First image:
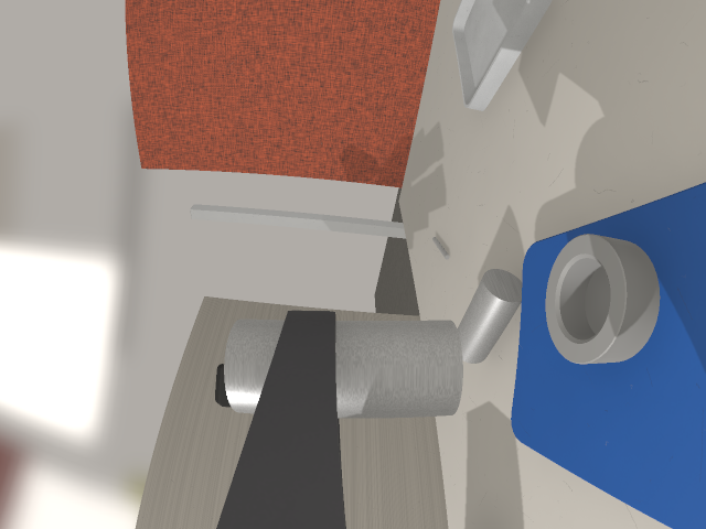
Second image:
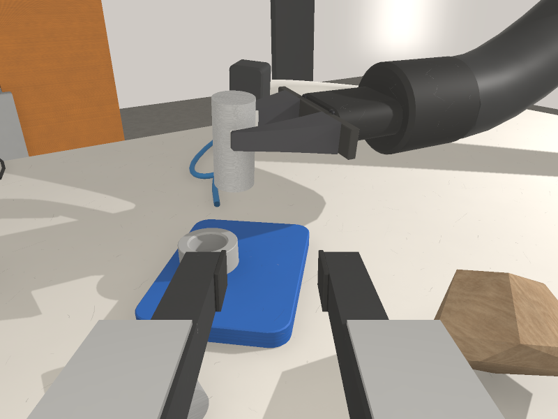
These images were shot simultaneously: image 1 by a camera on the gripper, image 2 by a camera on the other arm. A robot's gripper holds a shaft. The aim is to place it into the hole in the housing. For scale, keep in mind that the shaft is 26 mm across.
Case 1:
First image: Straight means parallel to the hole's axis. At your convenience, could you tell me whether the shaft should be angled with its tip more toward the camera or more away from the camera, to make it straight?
Away
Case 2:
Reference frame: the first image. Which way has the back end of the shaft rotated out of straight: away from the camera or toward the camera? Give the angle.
Away from the camera, 6°
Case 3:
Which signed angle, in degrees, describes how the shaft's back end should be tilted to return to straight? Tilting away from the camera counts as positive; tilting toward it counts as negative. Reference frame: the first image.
-6°
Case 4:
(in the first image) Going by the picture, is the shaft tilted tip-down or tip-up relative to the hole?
tip-up
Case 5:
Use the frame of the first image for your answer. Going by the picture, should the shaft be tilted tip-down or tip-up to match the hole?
tip-down
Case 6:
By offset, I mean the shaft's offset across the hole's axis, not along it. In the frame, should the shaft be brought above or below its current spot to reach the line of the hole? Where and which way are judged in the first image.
Above
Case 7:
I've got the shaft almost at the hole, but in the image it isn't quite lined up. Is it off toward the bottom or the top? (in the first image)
bottom
